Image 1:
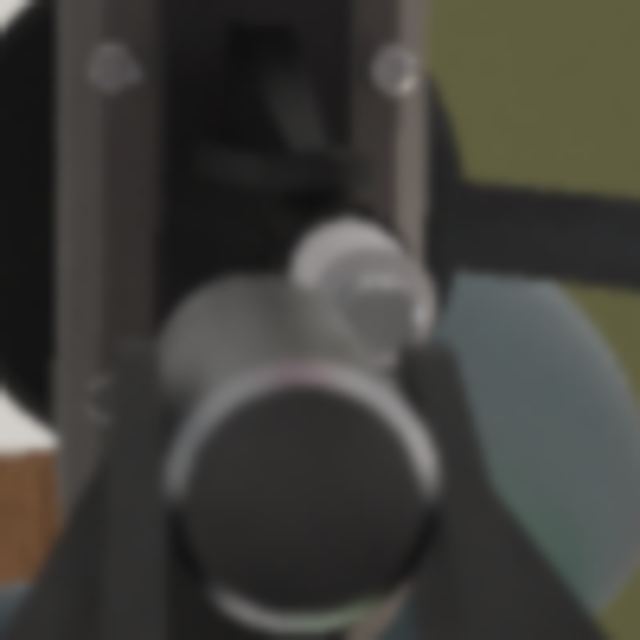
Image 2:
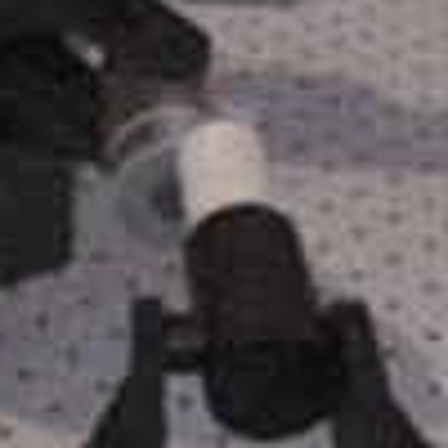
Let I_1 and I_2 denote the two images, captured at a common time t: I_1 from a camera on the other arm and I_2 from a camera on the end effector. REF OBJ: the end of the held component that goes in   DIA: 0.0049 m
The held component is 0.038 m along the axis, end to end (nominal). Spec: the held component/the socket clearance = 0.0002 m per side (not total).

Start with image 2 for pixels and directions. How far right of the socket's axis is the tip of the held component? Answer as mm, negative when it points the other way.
5.1
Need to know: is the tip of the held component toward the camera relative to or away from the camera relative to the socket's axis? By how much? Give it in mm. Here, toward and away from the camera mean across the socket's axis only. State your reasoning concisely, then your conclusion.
Image 2: tip at x=215, y=132, socket at x=175, y=200
Image 1: tip at x=383, y=320, socket at x=256, y=376
Let g be the gap along the axis, d the offset away from image 2's camera, and s the offset to the right in image 2
s ≈ 5.1 mm
In image 2 it looks -5.9 mm out along the axis: 0.55 g + 0.83 d - 0.03 s = -5.9
In image 1 it looks 8.7 mm across the axis (right is positive): -0.85 d + 0.53 s = 8.7
Solving: g = 0.2 mm, d = -7.1 mm
Final answer: Toward, 7.1 mm
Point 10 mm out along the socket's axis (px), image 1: x=246, y=347
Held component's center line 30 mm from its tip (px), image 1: x=330, y=256
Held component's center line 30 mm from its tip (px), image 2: x=258, y=325
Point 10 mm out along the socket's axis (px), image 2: x=185, y=257
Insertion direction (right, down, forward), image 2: [-0.03, -0.53, 0.85]
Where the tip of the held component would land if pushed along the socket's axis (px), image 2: x=214, y=130
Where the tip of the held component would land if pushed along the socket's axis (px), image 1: x=384, y=321
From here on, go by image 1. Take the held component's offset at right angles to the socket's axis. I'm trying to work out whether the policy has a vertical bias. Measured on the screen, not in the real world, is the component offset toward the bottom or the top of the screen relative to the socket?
Top
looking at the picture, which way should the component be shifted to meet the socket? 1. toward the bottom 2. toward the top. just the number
1
